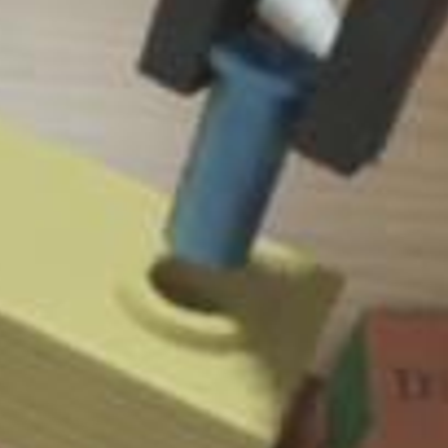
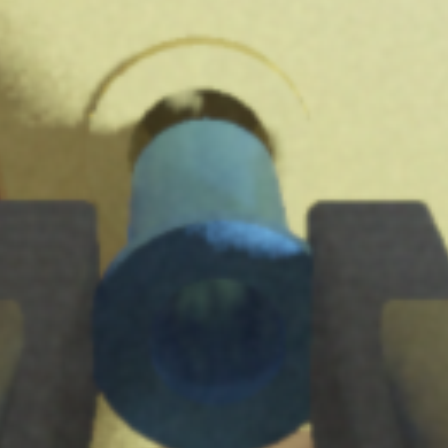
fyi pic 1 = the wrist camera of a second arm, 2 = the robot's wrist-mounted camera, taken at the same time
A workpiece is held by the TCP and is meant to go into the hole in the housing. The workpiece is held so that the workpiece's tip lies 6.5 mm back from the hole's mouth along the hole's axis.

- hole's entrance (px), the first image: (191, 287)
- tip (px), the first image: (205, 245)
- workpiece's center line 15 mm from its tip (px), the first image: (239, 147)
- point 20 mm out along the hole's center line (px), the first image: (238, 162)
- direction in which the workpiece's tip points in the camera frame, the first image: [-0.27, 0.86, 0.43]
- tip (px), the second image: (205, 190)
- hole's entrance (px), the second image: (199, 156)
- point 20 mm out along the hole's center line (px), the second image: (199, 240)
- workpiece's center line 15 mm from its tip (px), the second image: (210, 261)
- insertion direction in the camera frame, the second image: [0.00, -0.27, 0.96]
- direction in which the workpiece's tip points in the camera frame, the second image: [-0.03, -0.29, 0.96]
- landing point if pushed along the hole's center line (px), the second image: (204, 165)
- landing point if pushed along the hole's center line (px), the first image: (191, 284)

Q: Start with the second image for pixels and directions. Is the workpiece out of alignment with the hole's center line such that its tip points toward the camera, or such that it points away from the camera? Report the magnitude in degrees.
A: 1 deg toward

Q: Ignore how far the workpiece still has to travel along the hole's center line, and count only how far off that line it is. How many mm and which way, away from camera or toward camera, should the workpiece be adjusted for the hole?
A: 1 mm toward the camera.

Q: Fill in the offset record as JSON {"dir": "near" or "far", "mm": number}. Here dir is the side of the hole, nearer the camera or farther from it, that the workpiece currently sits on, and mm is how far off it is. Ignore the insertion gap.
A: {"dir": "far", "mm": 1}

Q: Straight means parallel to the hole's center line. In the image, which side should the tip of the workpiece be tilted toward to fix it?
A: Right

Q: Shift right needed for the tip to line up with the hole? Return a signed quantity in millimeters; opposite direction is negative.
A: 0
